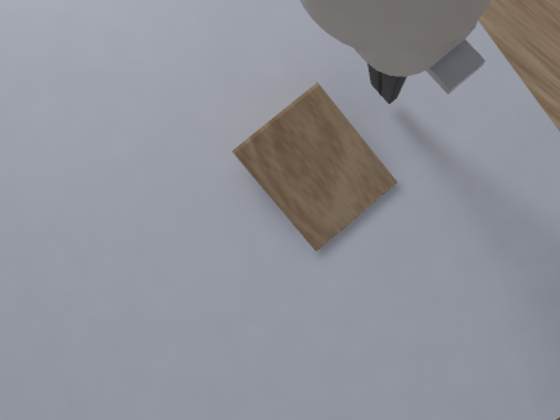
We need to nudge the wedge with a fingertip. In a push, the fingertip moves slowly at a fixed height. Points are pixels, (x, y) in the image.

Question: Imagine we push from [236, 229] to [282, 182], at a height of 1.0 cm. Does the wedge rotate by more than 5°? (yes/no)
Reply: no
